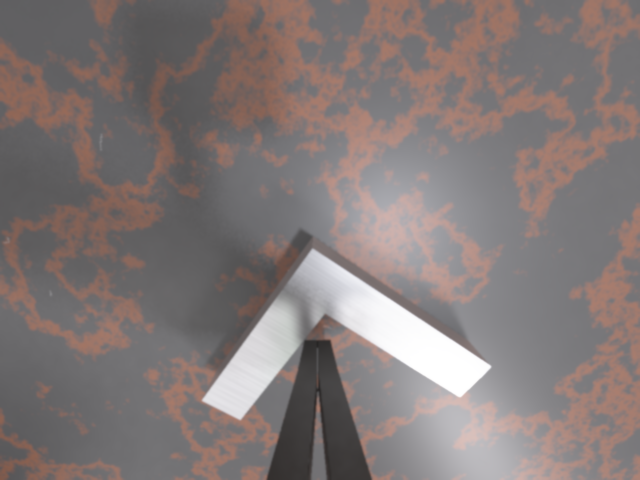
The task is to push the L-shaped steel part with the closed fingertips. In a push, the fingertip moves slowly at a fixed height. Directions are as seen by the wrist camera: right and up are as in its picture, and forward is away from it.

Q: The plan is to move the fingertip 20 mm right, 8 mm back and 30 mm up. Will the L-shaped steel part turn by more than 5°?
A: No
